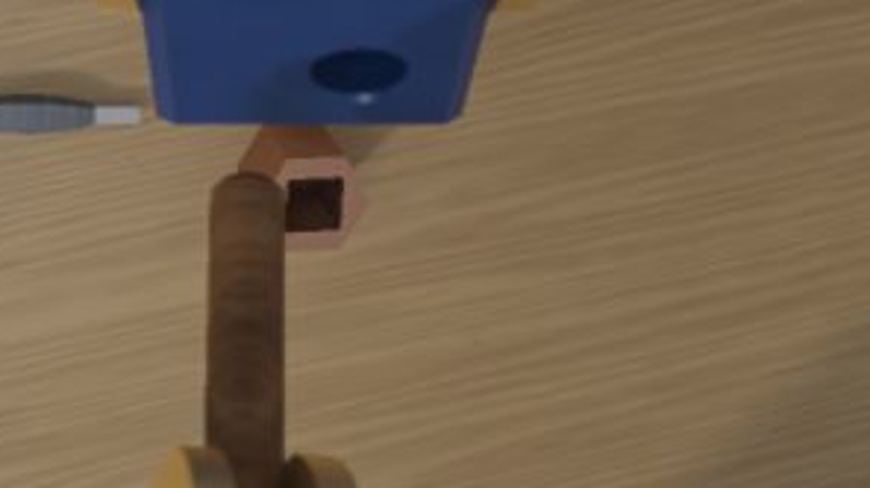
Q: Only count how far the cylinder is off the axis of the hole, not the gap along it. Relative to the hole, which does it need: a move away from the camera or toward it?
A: away
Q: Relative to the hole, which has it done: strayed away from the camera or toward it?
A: toward
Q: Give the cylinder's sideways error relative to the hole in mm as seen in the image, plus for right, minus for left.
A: -10 mm
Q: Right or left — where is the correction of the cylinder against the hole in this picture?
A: Right
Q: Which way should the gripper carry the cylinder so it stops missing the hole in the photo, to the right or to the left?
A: It should carry it to the right.
